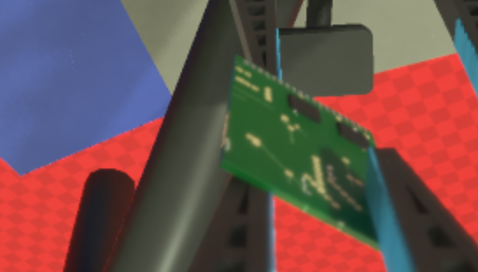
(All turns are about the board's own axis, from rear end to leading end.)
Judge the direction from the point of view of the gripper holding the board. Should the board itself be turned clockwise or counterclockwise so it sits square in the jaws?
Counterclockwise
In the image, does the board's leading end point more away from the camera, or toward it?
Away
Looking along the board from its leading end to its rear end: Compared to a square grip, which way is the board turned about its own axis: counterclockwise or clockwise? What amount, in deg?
31° counterclockwise
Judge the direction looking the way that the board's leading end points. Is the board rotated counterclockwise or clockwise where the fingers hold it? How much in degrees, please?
31° clockwise
